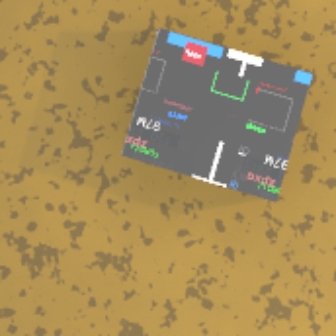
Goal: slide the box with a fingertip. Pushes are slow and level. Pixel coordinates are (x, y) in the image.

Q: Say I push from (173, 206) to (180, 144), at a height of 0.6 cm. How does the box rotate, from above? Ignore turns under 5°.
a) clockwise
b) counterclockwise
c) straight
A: a
